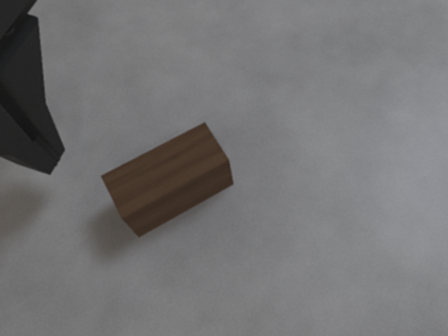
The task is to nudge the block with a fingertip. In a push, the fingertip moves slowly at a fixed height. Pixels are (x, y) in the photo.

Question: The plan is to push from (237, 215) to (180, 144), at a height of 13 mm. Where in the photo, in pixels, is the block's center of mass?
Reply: (171, 180)

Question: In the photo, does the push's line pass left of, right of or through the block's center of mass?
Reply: Right of it

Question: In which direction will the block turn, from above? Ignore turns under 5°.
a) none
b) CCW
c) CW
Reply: b
